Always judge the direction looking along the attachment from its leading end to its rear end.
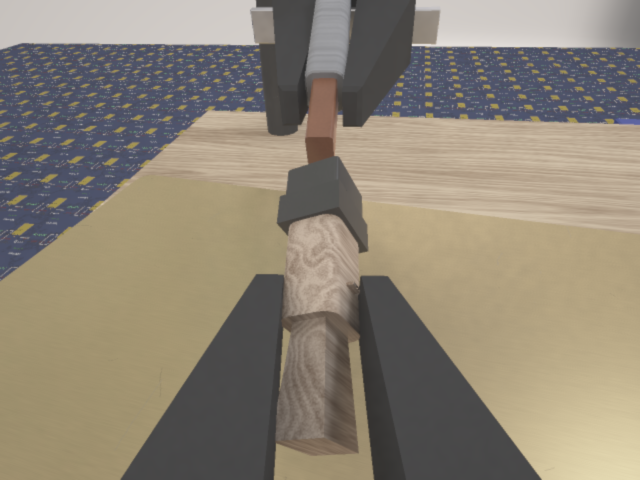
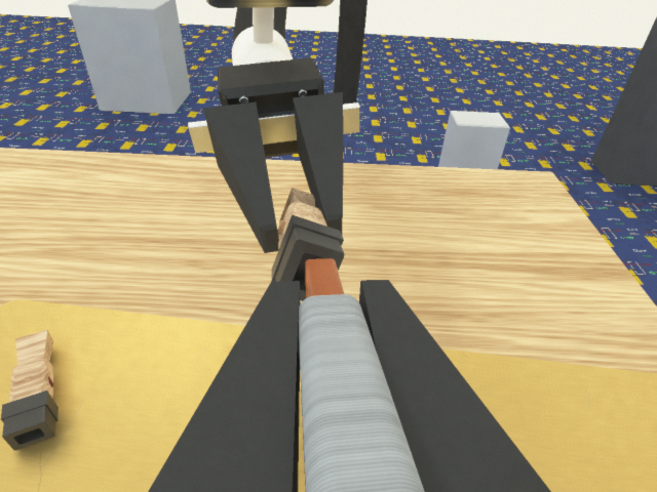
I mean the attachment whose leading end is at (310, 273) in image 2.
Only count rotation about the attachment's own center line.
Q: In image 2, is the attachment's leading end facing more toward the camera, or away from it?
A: toward
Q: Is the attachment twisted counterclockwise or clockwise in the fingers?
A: clockwise
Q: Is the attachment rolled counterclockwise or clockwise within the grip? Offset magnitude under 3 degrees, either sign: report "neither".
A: clockwise
